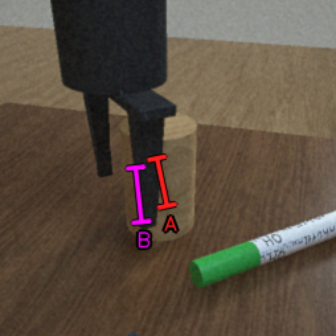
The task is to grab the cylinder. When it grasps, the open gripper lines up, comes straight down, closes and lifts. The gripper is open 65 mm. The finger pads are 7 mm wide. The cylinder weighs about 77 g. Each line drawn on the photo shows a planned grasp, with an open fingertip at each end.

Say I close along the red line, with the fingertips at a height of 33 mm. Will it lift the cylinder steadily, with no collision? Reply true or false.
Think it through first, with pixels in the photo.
Open fingertips: (157, 158) and (167, 205)
Way in: clear.
The fingers overlap it by 39 mm from their tips.
Width at the pads: 47 mm
Once gripped, the pads press on it head-on.
Weight: about 77 g
Center of mass: (159, 175), 2 mm horizontally from the middle of where it's gripped
The pads can hold that.
Answer: true
